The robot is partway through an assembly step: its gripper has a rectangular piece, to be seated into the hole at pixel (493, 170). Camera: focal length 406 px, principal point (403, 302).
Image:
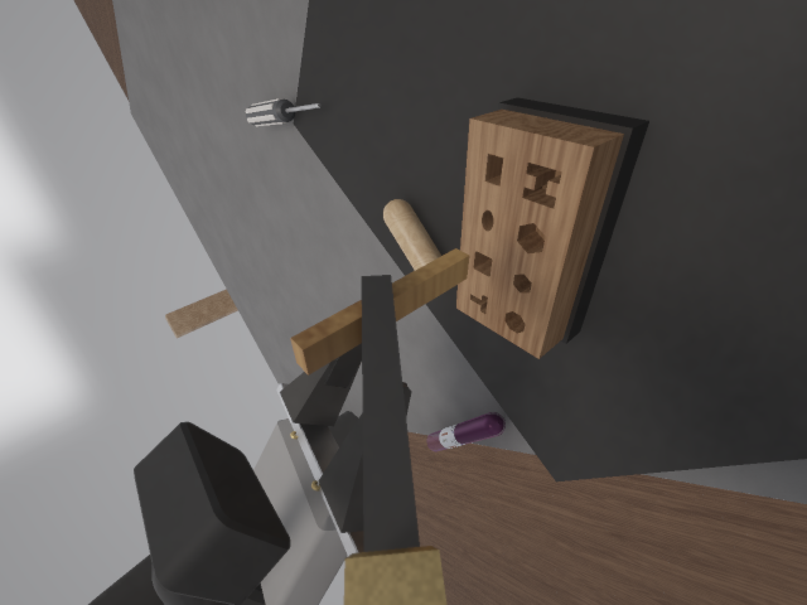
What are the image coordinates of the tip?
(461, 263)
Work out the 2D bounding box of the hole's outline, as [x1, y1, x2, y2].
[484, 153, 502, 186]
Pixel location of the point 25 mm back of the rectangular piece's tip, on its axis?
(415, 290)
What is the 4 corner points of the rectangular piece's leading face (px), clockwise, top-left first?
(456, 248), (469, 255), (467, 278), (454, 271)
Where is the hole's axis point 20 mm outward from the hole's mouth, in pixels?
(462, 182)
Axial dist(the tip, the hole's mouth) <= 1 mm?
no
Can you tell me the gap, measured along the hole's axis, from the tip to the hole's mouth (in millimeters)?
40.4 mm
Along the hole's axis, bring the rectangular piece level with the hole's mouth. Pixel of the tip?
(523, 229)
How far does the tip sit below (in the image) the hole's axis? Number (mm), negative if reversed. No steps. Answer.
29.0
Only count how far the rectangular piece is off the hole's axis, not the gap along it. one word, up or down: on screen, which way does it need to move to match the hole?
up
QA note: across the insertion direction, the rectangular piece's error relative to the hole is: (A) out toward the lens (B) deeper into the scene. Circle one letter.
A
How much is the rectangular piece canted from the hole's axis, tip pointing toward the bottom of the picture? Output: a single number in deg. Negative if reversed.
-1
